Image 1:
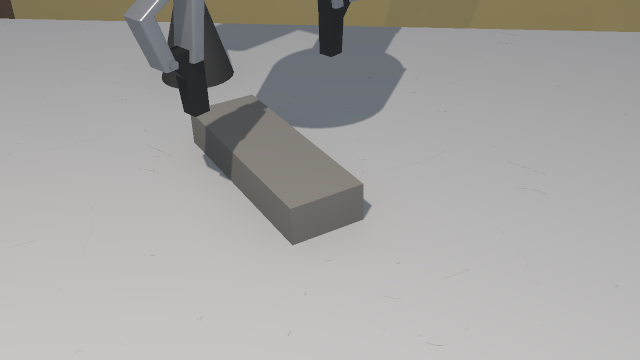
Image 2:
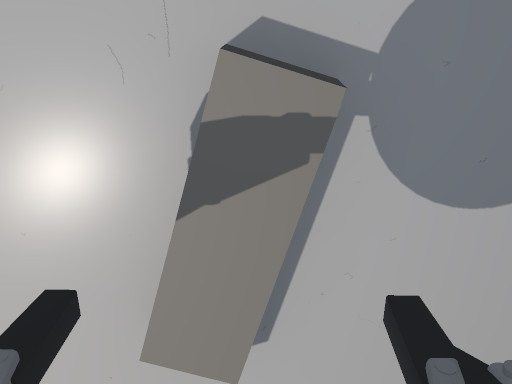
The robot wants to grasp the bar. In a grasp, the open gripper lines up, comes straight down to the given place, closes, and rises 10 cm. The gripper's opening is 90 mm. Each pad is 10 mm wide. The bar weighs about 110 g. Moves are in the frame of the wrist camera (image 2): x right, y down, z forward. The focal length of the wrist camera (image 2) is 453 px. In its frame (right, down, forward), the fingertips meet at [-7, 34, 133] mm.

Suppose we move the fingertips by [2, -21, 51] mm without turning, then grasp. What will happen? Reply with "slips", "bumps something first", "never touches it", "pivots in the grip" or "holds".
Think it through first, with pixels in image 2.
Open fingertips: [132, 221] and [352, 224]
Their height above the table: 5 mm
Way in: clear.
The fingers overlap it by 17 mm from their tips.
Width at the pads: 46 mm
Once gripped, the pads press on it about 15° from head-on.
Weight: about 110 g
Center of mass: [232, 229], 1 mm horizontally from the middle of where it's gripped
The pads can hold that.
Answer: holds

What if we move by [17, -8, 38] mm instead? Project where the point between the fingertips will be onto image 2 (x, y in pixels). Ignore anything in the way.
[281, 258]

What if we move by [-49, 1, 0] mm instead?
[64, 308]

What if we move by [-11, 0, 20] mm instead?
[201, 291]

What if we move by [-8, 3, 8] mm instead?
[207, 307]

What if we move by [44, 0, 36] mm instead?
[352, 281]

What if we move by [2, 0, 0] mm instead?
[238, 306]

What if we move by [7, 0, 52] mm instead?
[253, 274]
